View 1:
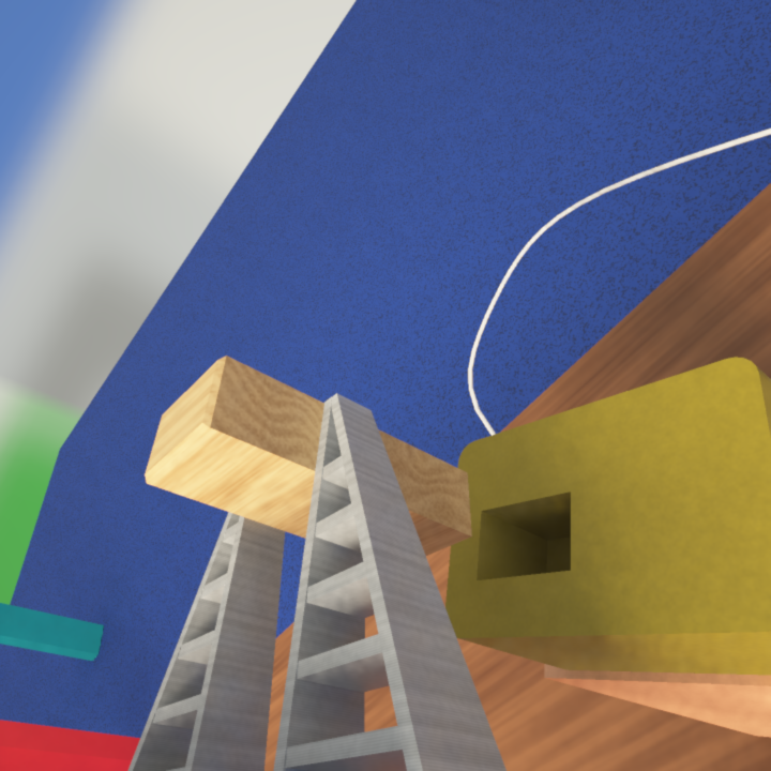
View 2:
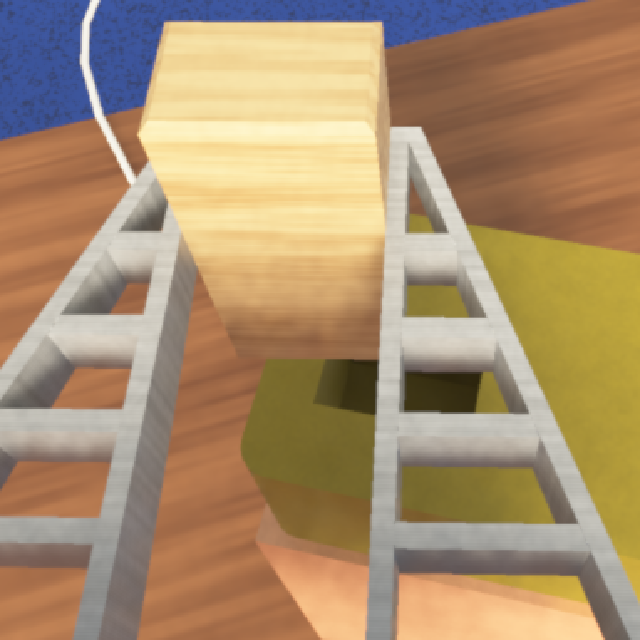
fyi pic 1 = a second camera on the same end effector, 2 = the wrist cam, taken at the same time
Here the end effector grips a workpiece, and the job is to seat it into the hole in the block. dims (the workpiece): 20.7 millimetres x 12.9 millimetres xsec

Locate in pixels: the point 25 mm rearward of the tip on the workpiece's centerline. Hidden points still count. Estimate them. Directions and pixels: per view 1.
[329, 480]
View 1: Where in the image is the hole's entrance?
[521, 537]
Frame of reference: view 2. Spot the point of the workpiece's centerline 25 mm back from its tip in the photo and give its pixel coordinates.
[300, 222]
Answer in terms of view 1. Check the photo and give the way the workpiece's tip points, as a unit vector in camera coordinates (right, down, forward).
[0.76, 0.41, 0.50]
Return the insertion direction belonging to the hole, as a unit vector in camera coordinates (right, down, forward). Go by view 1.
[0.76, 0.41, 0.50]
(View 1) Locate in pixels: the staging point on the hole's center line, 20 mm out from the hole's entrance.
[448, 505]
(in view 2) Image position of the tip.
[323, 313]
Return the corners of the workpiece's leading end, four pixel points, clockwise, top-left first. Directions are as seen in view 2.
[257, 274], [396, 275], [393, 355], [246, 353]
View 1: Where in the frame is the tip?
[433, 523]
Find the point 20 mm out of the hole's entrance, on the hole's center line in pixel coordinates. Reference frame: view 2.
[396, 310]
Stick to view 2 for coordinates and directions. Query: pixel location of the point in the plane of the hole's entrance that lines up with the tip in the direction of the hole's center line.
[332, 353]
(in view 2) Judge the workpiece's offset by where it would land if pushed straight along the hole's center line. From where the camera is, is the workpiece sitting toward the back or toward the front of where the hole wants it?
back
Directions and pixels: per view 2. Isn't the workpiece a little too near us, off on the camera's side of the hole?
No
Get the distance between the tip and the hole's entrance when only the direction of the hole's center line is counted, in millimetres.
14
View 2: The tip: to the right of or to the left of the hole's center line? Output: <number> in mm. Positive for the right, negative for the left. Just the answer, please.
-9
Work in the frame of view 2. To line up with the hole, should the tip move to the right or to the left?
Right
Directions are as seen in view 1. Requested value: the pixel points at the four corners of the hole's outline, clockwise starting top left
[481, 510], [570, 491], [571, 570], [476, 580]
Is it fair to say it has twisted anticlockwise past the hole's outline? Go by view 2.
Yes
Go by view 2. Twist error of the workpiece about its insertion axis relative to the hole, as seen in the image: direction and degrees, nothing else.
counterclockwise 11°
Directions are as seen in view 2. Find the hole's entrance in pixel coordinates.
[402, 368]
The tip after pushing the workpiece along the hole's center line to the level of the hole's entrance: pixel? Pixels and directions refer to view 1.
[482, 543]
